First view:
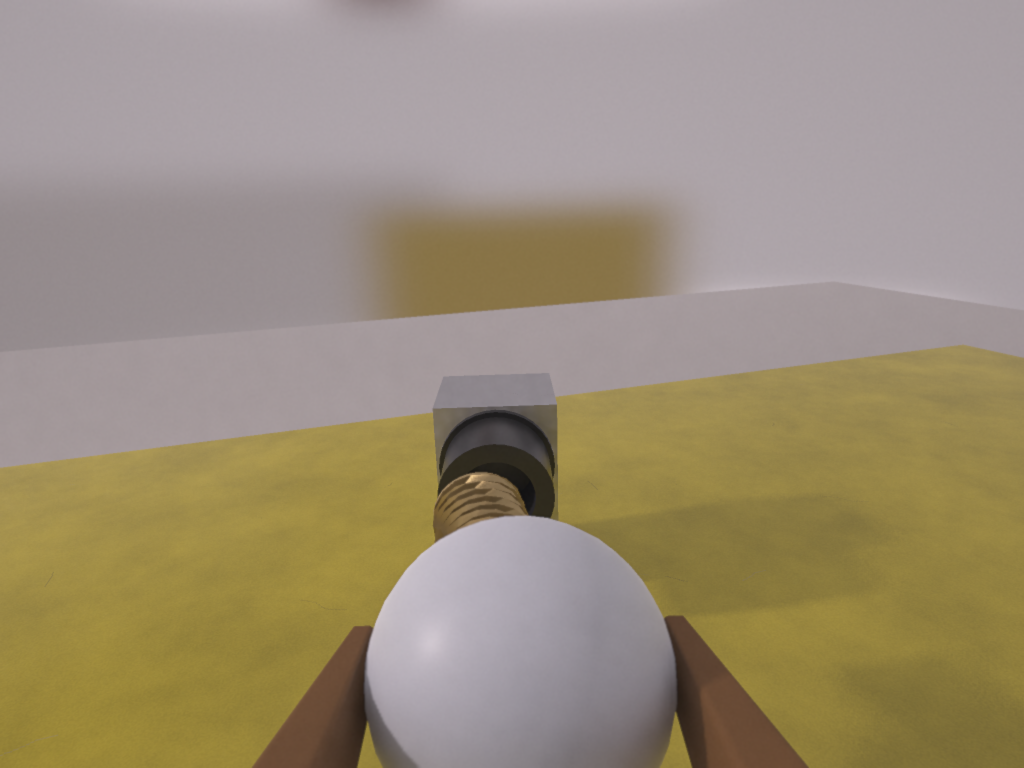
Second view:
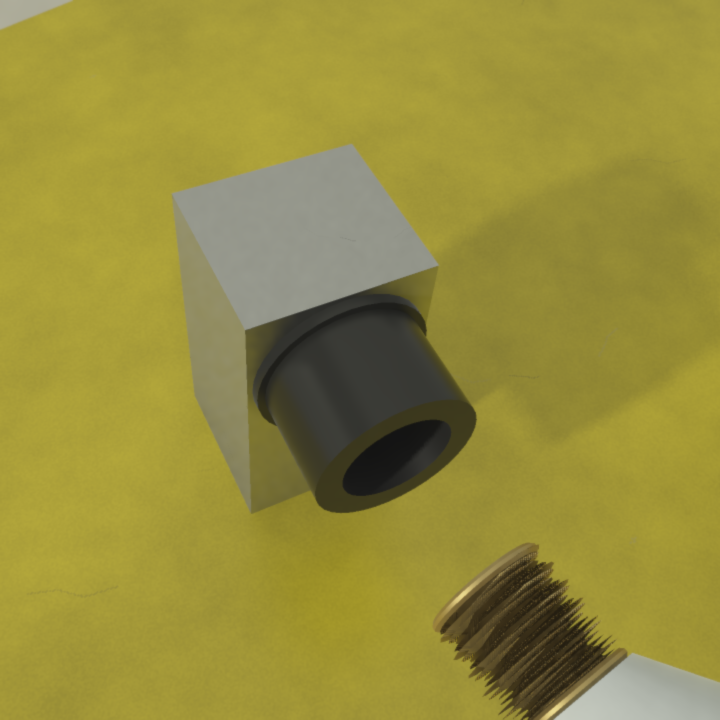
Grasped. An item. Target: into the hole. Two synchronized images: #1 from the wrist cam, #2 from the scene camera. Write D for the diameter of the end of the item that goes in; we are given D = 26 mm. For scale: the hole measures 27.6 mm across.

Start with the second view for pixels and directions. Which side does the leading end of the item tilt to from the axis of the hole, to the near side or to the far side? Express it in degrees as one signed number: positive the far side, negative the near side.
-7
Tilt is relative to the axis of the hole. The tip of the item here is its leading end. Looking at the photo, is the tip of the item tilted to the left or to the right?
To the left.
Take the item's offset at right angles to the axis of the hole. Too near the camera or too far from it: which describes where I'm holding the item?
Too near the camera.
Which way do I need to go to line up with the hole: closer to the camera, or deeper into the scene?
Deeper into the scene.
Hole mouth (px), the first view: [496, 499]
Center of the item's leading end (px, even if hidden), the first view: [477, 510]
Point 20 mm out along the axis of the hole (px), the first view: [495, 528]
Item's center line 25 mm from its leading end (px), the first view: [491, 563]
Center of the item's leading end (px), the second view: [482, 583]
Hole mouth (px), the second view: [397, 458]
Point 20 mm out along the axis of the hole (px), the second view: [441, 533]
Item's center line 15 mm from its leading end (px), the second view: [535, 649]
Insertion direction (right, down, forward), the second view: [-0.45, -0.74, 0.50]
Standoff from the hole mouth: 38 mm
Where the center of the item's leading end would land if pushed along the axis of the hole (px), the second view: [388, 427]
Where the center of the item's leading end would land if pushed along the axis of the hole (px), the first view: [482, 457]
